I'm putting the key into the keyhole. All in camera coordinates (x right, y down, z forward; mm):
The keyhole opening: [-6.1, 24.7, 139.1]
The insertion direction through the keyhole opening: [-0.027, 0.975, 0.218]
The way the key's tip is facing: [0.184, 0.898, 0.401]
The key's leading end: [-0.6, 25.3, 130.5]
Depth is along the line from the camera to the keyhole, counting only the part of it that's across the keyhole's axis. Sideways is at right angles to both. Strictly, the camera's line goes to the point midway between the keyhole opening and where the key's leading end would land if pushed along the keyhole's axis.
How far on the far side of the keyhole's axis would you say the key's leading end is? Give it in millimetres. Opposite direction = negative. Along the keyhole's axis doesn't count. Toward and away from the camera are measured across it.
-8.6
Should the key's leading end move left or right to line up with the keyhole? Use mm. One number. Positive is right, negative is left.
-5.3
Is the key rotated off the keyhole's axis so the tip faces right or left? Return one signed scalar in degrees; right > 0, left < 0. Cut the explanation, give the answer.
12.3
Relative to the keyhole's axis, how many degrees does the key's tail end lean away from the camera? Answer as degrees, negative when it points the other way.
-11.3
